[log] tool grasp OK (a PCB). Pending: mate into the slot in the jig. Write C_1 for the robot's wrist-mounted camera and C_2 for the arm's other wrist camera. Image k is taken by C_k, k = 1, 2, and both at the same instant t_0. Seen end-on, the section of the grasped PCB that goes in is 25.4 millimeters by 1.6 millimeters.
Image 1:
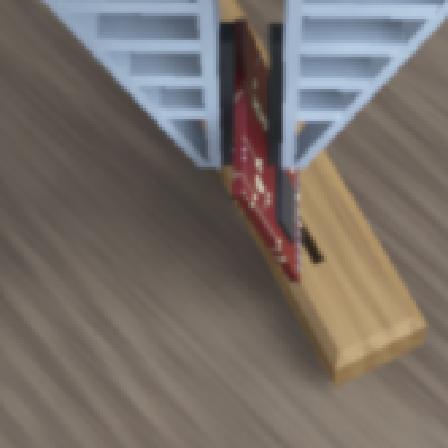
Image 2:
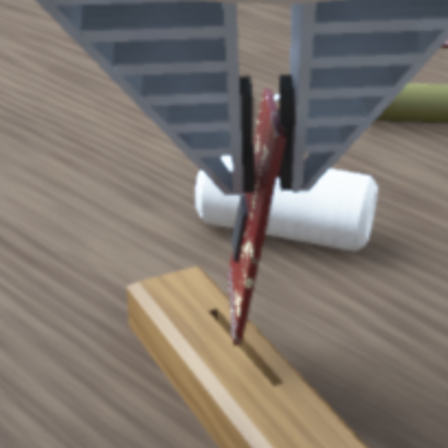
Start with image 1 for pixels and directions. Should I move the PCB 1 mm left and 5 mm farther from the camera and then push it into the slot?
Not yet. Swing the PCB's tail end 9° right and 4° farther from the camera, pivoting on its tip. Twist it 27° counterclockwise, as seen from its tail end. Then make that move, and push it straight in.
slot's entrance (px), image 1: (285, 202)
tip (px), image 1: (295, 211)
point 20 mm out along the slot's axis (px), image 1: (278, 144)
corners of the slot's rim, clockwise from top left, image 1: (248, 147), (259, 142), (325, 260), (314, 265)
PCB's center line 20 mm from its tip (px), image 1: (270, 163)
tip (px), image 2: (233, 309)
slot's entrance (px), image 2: (243, 345)
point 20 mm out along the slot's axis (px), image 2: (248, 256)
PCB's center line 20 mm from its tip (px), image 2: (253, 215)
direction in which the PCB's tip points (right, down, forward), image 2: [-0.21, 0.83, 0.52]
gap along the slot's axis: 5 mm
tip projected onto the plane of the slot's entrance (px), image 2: (233, 331)
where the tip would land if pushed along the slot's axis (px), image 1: (297, 225)

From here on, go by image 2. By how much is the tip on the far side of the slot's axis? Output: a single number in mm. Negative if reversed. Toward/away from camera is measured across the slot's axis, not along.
4

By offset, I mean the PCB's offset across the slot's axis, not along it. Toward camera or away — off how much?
4 mm away from the camera.

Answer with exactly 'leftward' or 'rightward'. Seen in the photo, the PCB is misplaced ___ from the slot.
leftward

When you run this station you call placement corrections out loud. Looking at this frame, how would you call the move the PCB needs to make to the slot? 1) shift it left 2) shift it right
2
